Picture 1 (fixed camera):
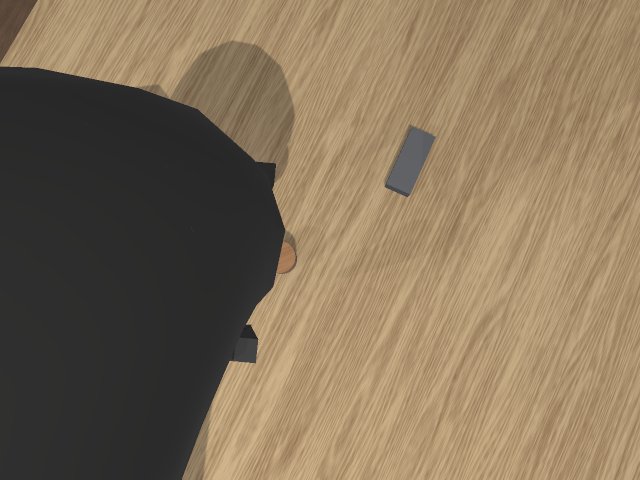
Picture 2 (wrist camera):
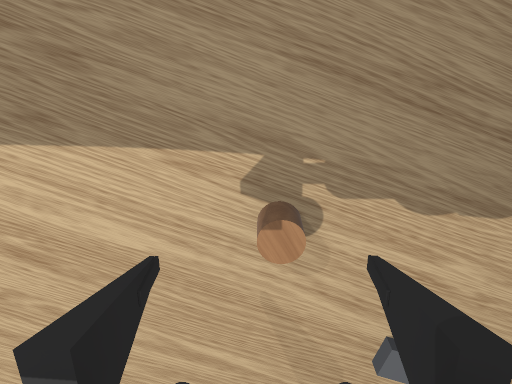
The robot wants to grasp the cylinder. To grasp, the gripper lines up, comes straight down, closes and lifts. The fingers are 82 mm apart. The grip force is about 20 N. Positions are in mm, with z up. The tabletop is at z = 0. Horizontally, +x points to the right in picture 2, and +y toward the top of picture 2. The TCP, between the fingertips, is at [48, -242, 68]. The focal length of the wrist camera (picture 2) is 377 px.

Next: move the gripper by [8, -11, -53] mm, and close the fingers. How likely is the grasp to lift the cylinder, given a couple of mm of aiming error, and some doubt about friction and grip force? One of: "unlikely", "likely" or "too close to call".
likely

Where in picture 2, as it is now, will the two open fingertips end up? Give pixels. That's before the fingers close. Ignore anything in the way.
[201, 228] and [354, 228]

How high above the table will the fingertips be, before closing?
15 mm
